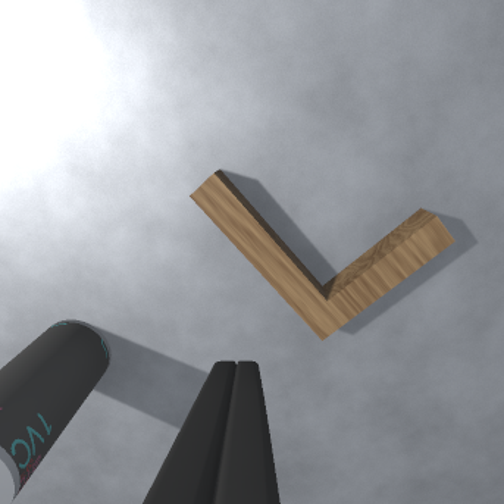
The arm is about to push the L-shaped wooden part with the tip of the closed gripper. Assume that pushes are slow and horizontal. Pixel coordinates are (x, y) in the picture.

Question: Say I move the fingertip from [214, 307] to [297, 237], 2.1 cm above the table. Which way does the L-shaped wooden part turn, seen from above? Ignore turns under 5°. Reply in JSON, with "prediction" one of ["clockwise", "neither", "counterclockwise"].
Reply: {"prediction": "clockwise"}
